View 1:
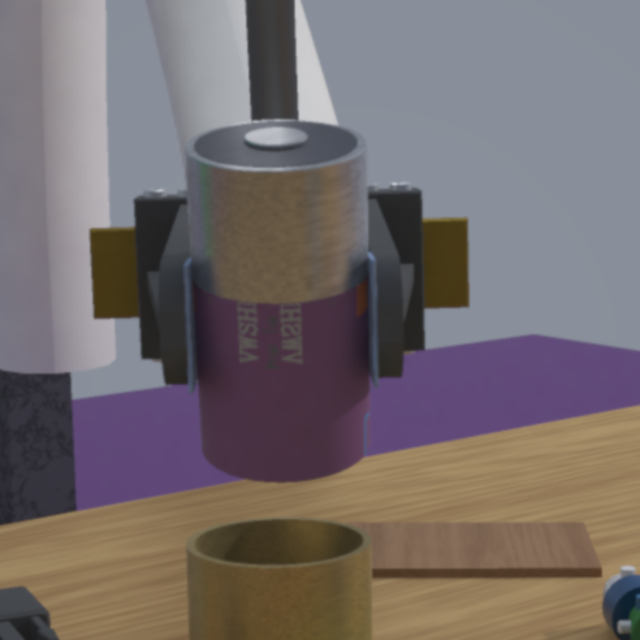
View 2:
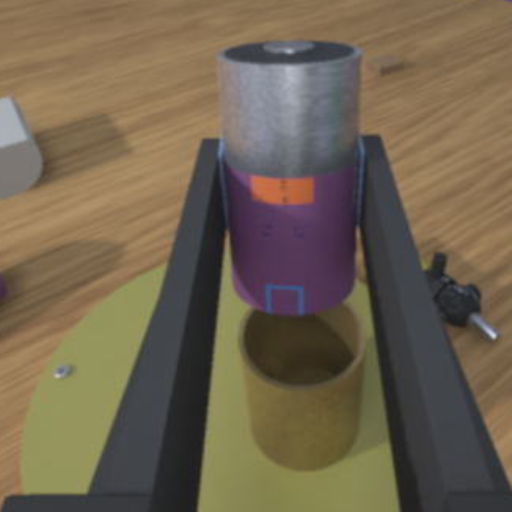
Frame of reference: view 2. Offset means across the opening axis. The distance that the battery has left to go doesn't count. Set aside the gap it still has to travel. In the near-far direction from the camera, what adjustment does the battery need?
Move it nearer the camera.
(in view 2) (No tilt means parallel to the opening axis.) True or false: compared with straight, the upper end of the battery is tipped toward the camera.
False
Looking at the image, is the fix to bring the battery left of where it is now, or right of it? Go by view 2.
The fix is to bring it right.
